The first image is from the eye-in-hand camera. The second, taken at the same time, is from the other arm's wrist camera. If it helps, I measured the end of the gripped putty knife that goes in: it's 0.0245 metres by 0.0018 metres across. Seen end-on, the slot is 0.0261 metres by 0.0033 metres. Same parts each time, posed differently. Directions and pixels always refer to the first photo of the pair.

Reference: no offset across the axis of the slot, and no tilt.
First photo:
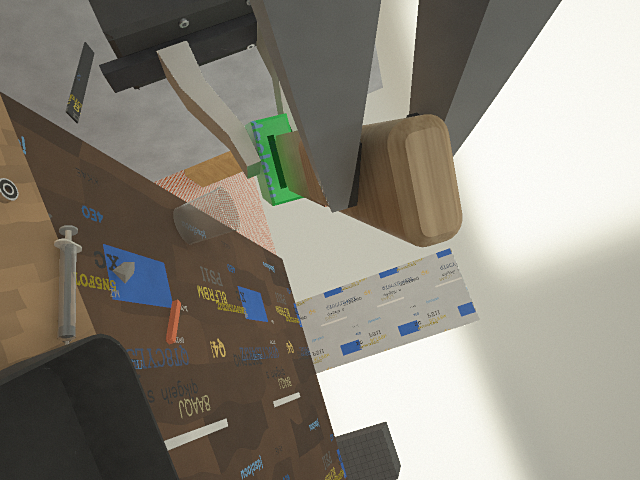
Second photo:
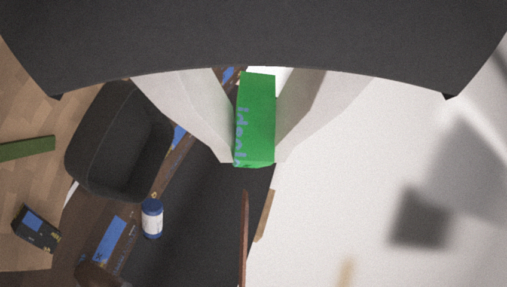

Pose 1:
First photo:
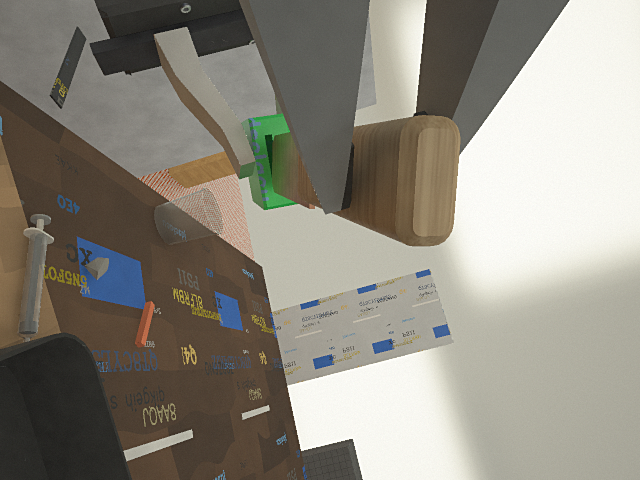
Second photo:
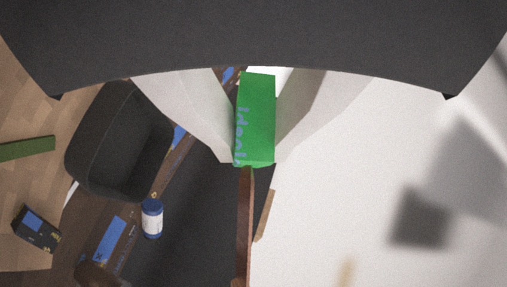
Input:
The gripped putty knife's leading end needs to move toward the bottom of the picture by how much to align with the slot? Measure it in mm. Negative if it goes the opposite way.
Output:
0
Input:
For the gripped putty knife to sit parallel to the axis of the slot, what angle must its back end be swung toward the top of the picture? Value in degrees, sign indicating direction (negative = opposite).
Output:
0
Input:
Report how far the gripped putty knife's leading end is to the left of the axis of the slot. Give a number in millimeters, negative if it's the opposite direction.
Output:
0
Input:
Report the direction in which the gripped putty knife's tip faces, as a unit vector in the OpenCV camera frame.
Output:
[-0.26, -0.18, 0.95]

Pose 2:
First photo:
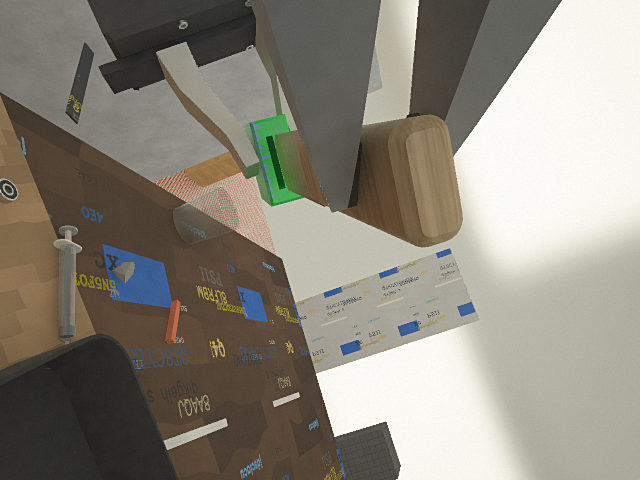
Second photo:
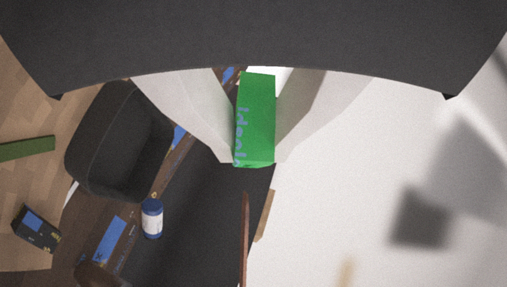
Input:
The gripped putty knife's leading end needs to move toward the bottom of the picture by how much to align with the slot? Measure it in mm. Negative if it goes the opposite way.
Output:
1
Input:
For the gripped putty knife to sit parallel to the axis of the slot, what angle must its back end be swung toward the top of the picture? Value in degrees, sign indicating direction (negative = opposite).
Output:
0
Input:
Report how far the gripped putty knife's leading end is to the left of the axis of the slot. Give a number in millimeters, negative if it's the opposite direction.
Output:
0
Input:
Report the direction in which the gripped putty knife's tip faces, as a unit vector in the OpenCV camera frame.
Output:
[-0.24, -0.18, 0.95]

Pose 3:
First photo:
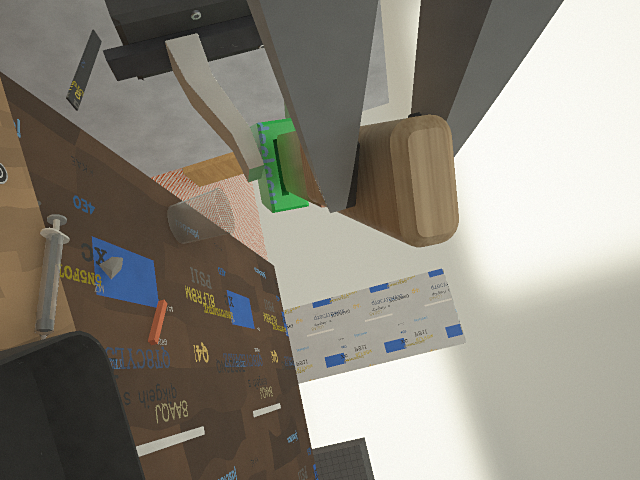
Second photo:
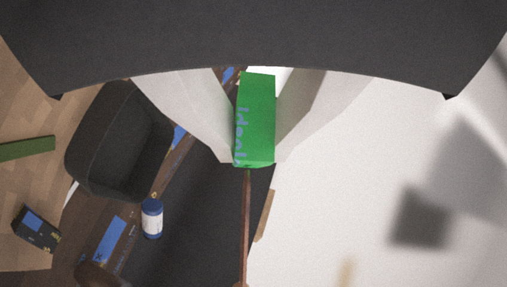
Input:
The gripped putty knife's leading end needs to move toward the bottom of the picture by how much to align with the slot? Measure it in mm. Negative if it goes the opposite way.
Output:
2
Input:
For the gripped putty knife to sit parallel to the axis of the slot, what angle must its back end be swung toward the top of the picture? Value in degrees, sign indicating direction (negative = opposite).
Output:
0
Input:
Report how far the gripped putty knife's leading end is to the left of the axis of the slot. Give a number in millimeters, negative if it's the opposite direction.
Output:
0
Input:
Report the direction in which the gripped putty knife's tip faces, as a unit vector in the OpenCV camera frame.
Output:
[-0.24, -0.18, 0.95]
